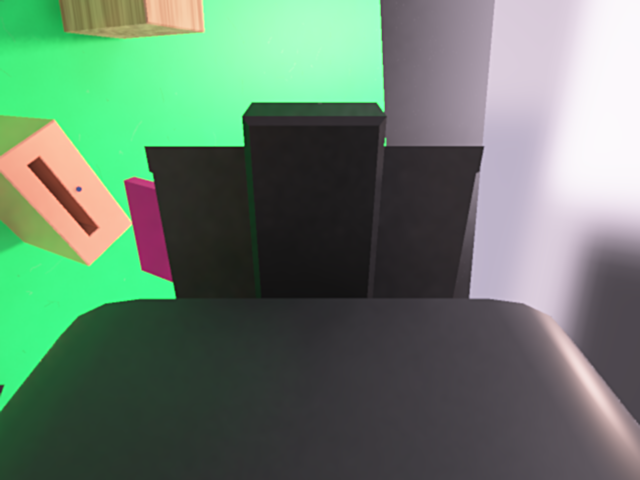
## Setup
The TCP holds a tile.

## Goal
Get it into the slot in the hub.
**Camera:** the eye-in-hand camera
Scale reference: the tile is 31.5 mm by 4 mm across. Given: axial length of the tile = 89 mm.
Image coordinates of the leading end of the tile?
x=137, y=225

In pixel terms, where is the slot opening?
x=66, y=199

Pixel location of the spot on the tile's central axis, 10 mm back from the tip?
x=160, y=233

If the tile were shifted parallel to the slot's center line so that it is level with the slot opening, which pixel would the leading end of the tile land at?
x=76, y=209

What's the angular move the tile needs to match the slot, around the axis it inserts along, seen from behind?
21.5 degrees counterclockwise

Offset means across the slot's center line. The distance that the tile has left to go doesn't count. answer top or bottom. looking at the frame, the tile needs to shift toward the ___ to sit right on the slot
top

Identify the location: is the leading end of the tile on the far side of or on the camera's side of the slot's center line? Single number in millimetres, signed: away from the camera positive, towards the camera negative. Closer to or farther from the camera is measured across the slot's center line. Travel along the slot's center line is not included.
5

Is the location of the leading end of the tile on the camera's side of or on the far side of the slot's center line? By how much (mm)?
Far side, 5 mm

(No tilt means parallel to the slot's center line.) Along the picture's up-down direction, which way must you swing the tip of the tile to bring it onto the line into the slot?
Downward

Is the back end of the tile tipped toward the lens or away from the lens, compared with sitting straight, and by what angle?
Away from the lens, 6.3°

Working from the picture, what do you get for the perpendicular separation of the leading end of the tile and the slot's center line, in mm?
5 mm
